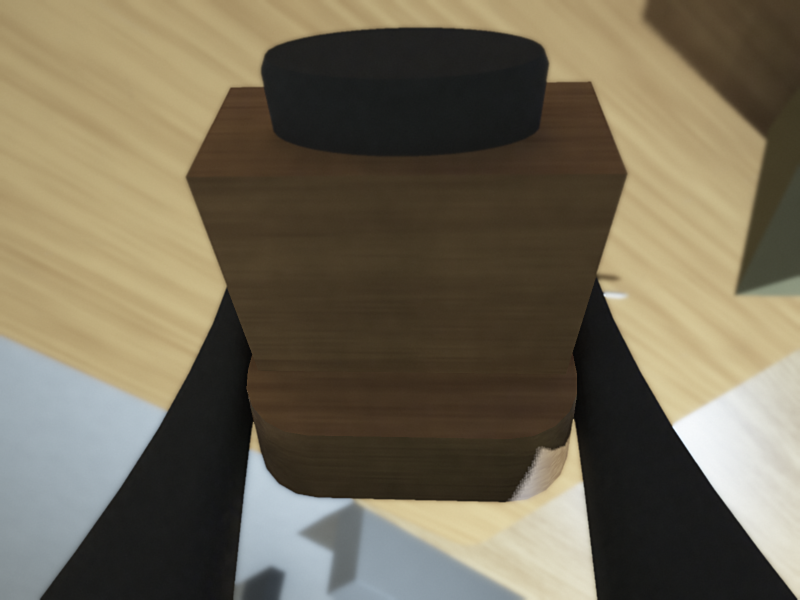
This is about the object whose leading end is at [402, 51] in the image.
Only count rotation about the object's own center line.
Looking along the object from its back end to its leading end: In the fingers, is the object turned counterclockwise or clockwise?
counterclockwise
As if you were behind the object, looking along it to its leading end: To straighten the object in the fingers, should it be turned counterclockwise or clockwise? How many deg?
clockwise, 2°
